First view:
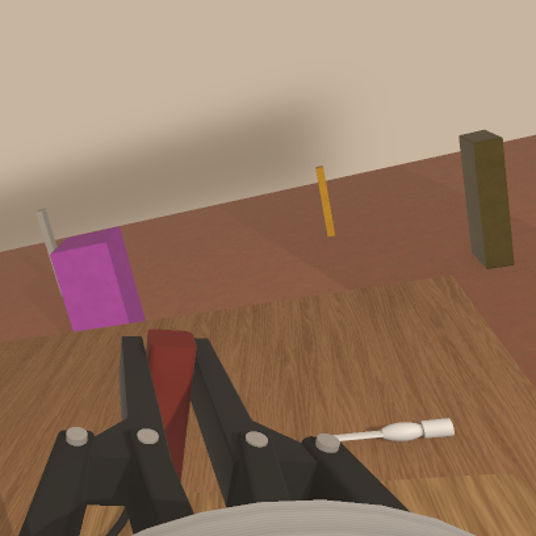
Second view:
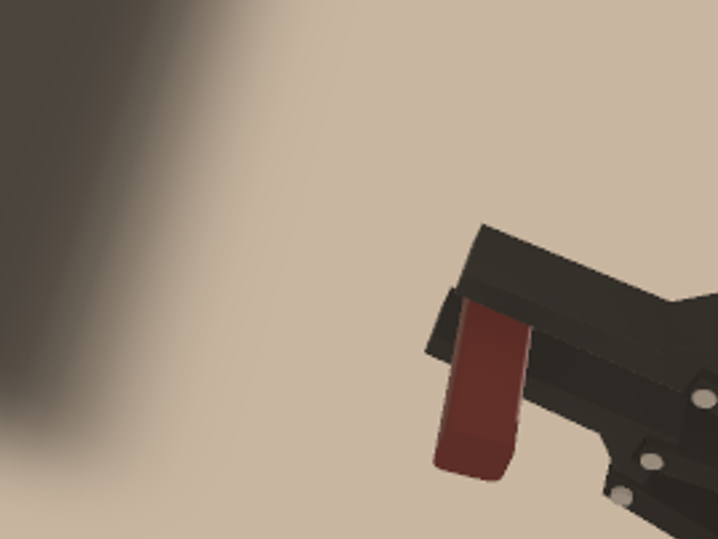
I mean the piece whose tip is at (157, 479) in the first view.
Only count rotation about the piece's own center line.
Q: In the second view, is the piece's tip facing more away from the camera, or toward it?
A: toward
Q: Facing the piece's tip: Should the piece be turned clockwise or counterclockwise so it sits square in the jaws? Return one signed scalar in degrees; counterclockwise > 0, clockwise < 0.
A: -5
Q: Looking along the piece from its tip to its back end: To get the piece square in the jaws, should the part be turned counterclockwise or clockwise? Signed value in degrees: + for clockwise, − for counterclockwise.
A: +5
